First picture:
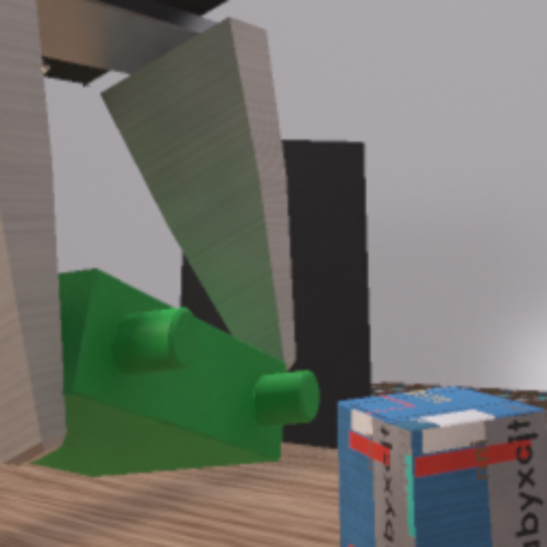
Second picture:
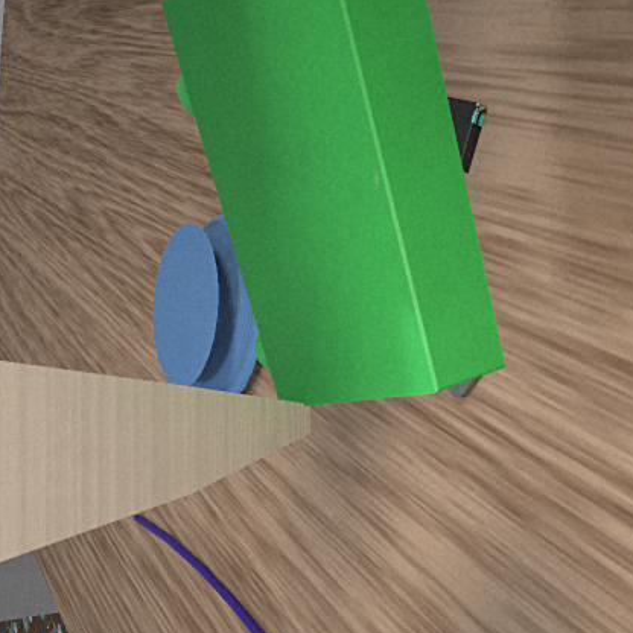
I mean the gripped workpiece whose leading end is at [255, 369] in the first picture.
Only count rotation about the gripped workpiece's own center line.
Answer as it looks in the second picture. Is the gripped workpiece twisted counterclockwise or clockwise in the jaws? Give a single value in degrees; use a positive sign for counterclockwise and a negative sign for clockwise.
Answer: 18

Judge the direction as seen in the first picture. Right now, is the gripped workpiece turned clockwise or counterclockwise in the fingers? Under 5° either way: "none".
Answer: clockwise

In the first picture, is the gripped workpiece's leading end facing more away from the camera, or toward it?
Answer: toward

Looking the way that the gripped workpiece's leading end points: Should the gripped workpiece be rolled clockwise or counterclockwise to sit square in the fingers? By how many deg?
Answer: clockwise, 18°

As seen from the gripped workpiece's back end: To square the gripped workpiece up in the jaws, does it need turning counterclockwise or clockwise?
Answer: clockwise
